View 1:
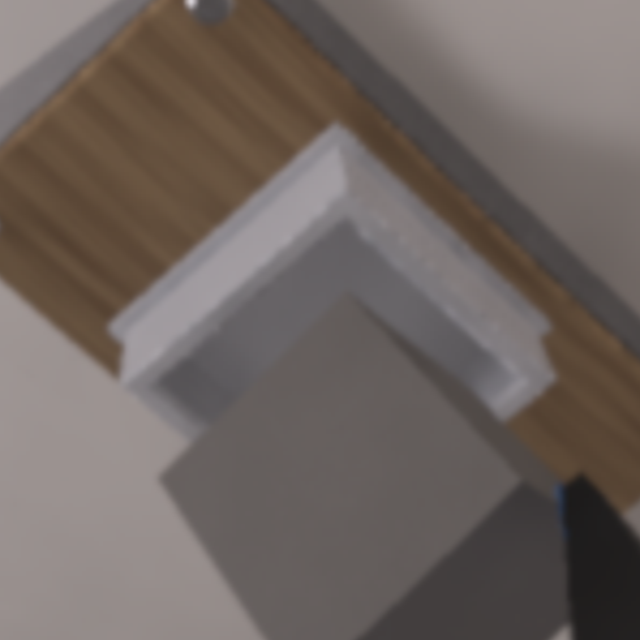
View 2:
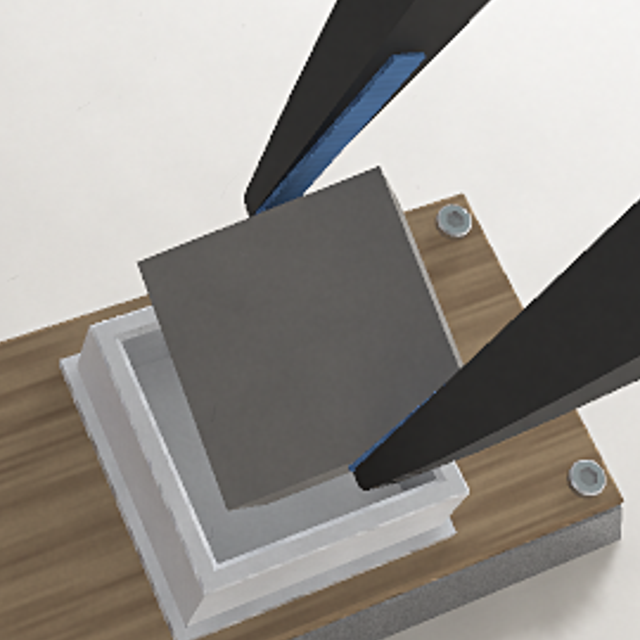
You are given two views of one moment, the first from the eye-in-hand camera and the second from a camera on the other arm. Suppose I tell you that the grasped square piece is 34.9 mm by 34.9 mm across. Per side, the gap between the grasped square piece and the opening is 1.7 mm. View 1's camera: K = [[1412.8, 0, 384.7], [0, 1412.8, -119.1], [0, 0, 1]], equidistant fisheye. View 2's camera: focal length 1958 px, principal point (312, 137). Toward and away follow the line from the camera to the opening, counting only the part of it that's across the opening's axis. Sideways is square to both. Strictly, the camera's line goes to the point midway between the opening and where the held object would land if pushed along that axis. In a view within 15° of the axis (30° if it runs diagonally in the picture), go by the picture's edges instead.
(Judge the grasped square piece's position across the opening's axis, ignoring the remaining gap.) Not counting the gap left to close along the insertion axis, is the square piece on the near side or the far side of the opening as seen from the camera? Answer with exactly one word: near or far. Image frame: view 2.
far
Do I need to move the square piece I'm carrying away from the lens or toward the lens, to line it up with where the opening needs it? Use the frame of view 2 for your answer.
I need to move it toward the lens.
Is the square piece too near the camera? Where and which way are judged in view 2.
No
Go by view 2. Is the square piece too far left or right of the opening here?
right
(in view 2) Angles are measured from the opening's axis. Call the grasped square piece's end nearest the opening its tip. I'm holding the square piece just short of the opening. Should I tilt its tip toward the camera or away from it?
Toward the camera.
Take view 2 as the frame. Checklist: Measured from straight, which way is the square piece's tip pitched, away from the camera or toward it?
The tip is pitched 28° away from the camera.
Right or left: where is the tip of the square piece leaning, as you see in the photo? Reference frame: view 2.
right
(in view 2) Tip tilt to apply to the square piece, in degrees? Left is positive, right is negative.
+7°
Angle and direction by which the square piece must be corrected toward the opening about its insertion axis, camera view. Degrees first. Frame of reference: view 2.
3° counterclockwise
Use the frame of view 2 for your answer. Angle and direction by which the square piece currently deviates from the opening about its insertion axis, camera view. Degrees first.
3° clockwise
